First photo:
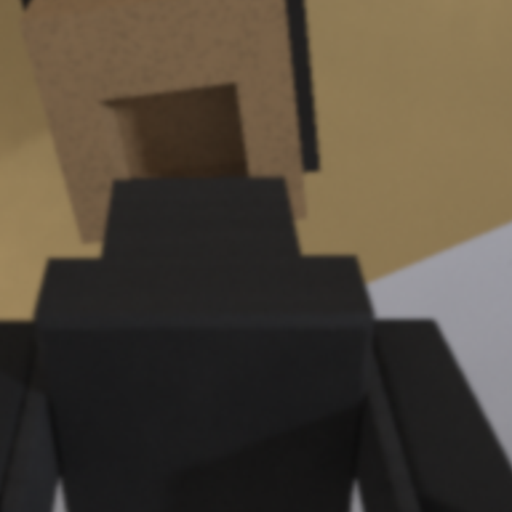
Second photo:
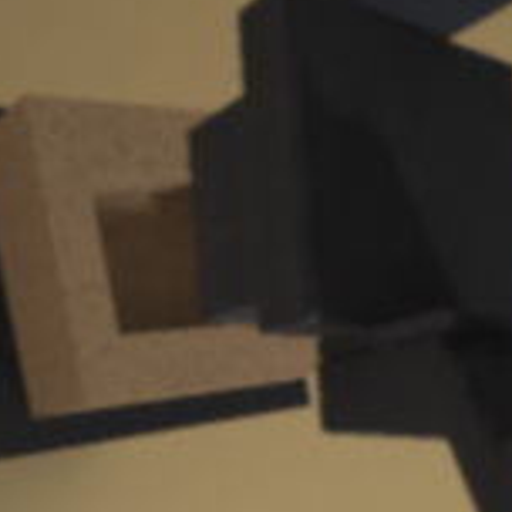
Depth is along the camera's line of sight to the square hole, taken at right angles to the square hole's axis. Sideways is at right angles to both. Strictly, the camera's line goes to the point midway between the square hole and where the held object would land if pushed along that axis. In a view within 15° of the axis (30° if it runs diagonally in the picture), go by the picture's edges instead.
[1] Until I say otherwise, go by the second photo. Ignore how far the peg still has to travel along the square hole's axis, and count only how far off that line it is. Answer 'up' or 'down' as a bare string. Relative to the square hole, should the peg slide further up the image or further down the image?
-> up

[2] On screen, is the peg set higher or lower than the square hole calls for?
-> lower

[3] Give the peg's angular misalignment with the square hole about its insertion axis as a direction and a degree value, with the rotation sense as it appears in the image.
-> clockwise 7 deg

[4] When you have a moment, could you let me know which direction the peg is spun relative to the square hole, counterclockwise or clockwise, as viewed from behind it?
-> Clockwise
